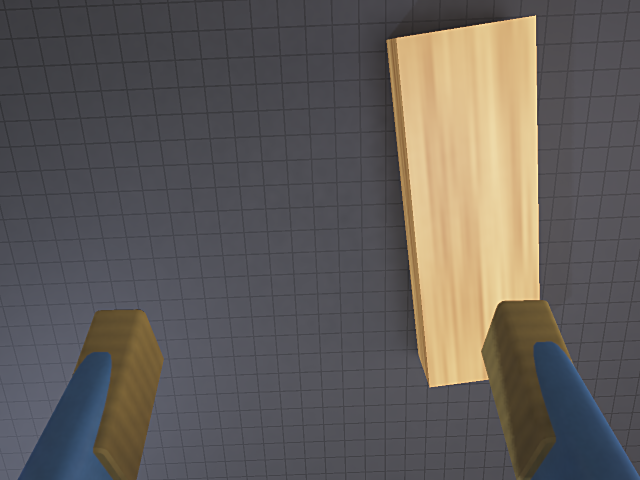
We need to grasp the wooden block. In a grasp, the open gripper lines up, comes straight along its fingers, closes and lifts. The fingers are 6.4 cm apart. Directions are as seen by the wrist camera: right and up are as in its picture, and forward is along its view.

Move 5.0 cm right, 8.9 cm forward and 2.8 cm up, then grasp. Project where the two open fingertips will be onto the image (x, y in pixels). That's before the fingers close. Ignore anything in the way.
(371, 214) and (548, 210)

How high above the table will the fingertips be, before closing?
0.7 cm

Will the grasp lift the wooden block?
Yes.
